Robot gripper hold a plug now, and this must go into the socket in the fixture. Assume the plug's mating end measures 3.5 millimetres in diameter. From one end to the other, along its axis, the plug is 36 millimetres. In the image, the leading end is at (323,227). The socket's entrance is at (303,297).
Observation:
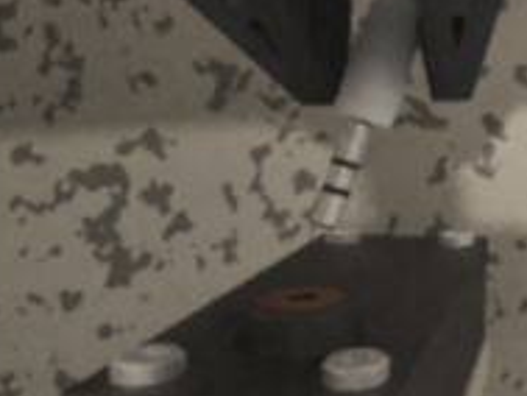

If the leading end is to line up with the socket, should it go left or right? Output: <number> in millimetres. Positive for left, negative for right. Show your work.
Leading end at (323,227), socket at (303,297)
Gap along the axis ≈ 8.2 mm
Pushed straight in, it lands at (320,293)
Its miss has a component of 17.7 px right
Scale that way ≈ 8.63 px/mm
Offset = 17.7 / 8.63 = 2.1 mm
=> 2.1
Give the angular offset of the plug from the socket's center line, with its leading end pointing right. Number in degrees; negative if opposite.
-17
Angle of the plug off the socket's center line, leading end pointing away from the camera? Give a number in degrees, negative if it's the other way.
-6
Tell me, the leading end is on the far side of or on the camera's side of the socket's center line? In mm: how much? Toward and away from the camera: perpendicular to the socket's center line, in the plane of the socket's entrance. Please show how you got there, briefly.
Leading end at (323,227), socket at (303,297)
Gap along the axis ≈ 8.2 mm
Pushed straight in, it lands at (320,293)
Its miss has a component of 2.8 px away from the camera
Scale that way ≈ 2.23 px/mm
Offset = 2.8 / 2.23 = 1.3 mm
=> 1.3 mm to the far side
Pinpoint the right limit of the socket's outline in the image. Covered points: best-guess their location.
(319,296)
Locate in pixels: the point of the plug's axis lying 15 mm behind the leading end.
(363,112)
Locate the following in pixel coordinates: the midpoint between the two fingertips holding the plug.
(391,51)
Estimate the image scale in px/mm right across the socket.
8.7
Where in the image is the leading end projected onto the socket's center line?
(305,229)
